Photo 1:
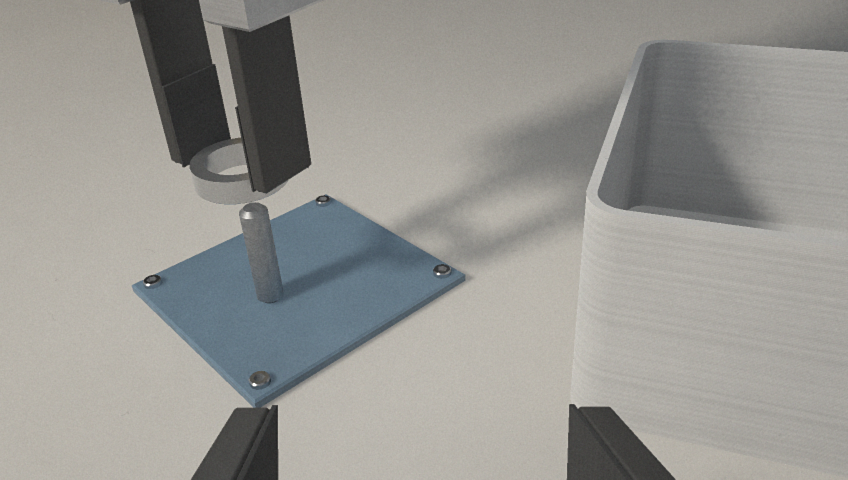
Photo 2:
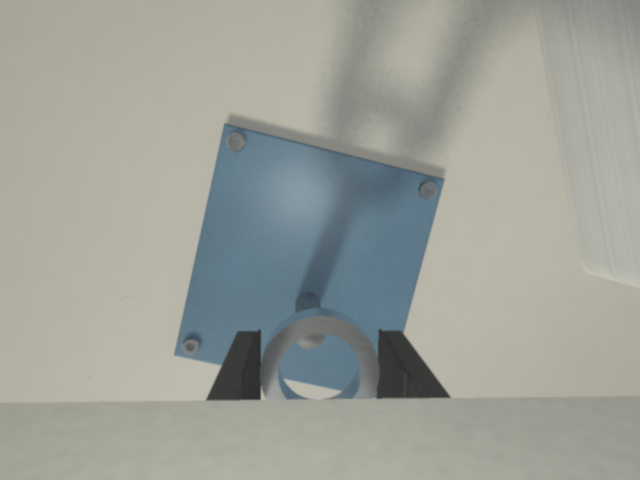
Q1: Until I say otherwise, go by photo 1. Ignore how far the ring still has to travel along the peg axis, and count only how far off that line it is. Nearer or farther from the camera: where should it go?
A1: farther

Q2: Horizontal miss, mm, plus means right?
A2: -1.1 mm
